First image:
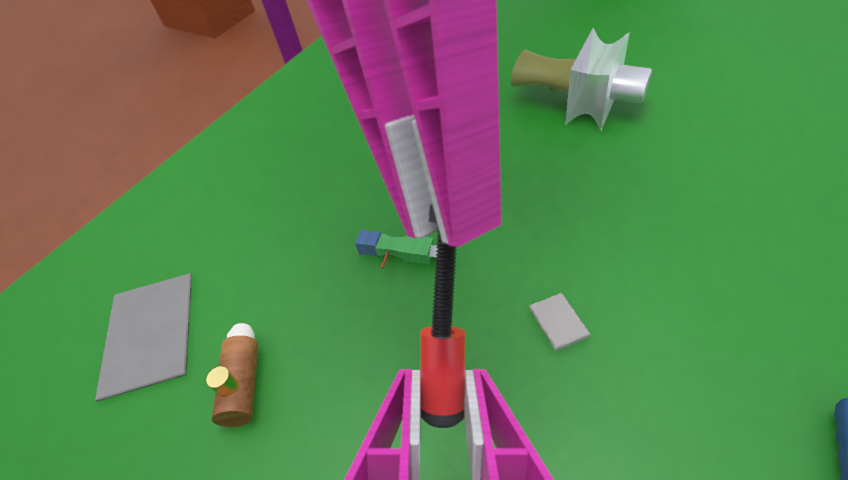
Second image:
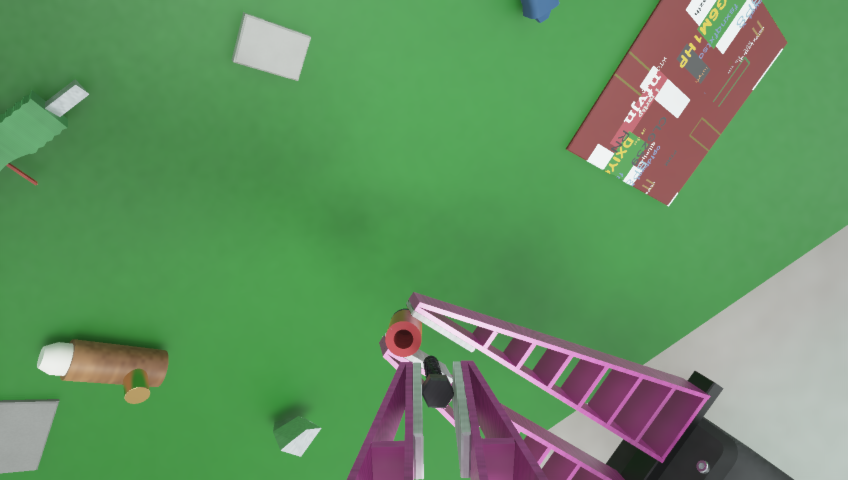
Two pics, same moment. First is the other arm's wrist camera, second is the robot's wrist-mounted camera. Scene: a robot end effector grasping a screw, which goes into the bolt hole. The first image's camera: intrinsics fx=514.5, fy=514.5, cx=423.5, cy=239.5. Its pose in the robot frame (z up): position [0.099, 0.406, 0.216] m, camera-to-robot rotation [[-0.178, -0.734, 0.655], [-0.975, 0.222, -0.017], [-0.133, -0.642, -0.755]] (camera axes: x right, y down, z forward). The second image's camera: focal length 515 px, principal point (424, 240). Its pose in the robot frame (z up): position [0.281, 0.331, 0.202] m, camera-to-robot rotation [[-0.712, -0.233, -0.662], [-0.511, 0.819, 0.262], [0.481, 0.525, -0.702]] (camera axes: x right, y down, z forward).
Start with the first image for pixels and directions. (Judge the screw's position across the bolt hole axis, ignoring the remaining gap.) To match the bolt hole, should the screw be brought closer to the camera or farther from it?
Farther

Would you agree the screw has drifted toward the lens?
Yes

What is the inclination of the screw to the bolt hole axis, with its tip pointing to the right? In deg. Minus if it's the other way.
-3

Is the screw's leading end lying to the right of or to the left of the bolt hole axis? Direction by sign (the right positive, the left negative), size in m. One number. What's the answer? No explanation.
0.000
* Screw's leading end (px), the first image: (441, 335)
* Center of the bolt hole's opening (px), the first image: (442, 332)
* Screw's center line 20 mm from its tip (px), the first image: (446, 252)
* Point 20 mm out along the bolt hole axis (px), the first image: (443, 255)
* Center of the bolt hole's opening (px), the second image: (403, 339)
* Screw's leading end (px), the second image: (430, 362)
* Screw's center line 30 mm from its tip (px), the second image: (437, 392)
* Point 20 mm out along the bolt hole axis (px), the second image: (400, 356)
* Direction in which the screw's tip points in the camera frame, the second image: [-0.05, -0.02, 1.00]
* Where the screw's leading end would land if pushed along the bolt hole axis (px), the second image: (430, 360)
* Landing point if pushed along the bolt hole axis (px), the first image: (440, 346)
